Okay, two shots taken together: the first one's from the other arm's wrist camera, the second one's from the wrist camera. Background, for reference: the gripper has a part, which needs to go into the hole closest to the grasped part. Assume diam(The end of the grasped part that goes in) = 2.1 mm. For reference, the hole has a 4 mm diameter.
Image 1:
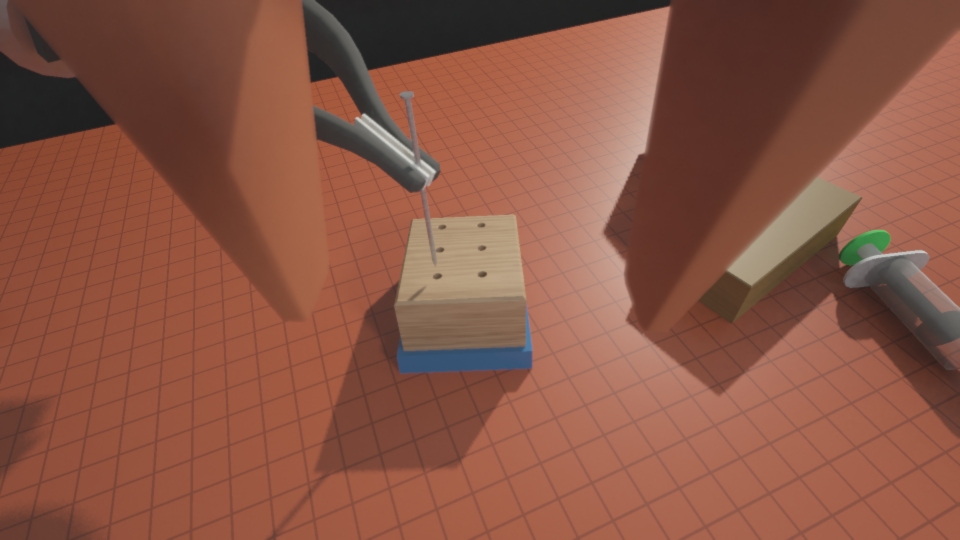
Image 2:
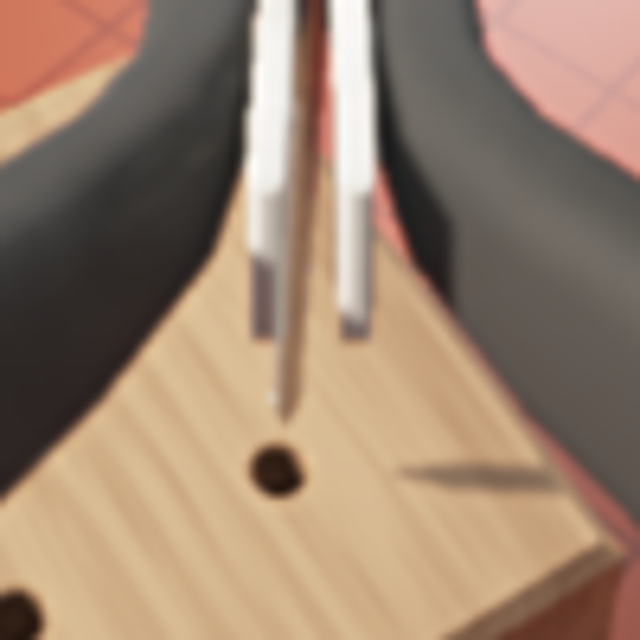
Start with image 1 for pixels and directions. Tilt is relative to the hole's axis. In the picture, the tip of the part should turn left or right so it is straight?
left
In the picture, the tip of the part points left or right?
right
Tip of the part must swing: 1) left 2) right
1
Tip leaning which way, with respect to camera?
Away from the camera.
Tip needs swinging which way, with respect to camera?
Toward the camera.
